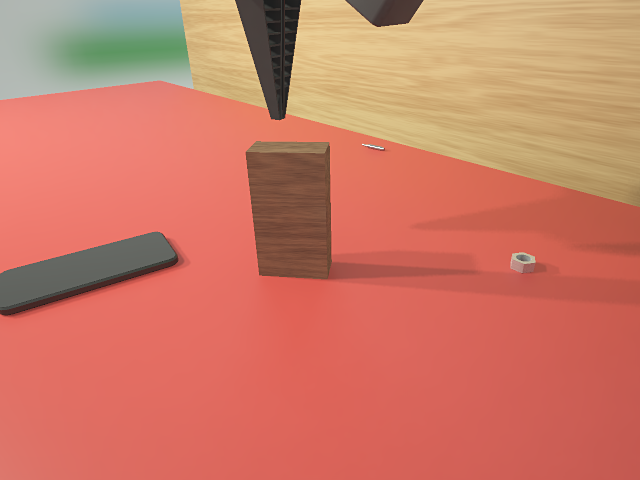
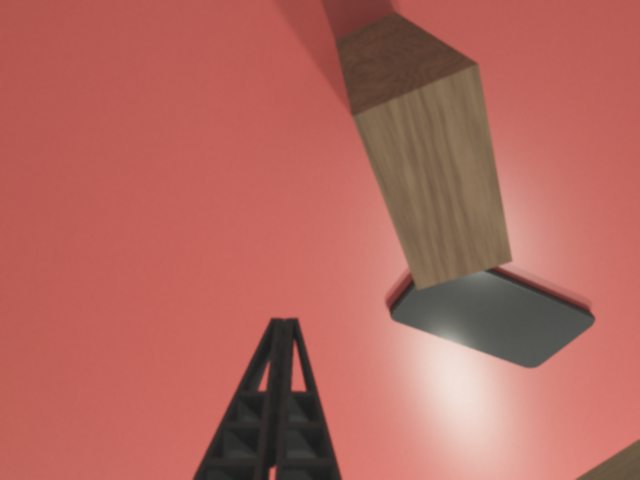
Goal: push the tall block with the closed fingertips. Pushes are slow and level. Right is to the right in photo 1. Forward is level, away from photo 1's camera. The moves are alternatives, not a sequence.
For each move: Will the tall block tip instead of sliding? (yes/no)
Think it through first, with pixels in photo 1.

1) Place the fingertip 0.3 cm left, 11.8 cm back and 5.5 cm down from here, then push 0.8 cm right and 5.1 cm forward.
Center of mass: [292, 212]
Path: [266, 226] to [281, 199]
The push is 7.3 cm up, and the edge of the base is 1.7 cm past the center of mass.
Tipping takes table friction over about 0.2, and most tables have more.
Answer: yes

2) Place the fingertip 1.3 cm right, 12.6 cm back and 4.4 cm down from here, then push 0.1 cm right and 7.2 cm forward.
Center of mass: [292, 212]
Path: [285, 218] to [292, 183]
The push is 8.3 cm up, and the edge of the base is 1.7 cm past the center of mass.
Tipping takes table friction over about 0.2, and most tables have more.
Answer: yes
